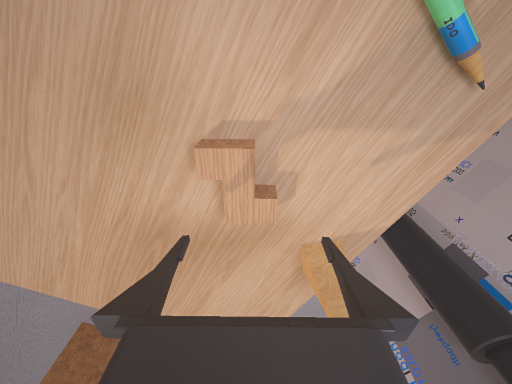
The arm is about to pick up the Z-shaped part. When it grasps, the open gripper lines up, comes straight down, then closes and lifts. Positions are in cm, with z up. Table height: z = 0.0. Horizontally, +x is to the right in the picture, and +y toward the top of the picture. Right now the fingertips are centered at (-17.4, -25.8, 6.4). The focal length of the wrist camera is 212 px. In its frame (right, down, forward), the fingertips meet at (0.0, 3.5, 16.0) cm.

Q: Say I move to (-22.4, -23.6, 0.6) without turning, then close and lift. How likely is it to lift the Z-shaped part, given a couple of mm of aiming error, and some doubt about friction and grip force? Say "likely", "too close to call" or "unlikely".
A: too close to call
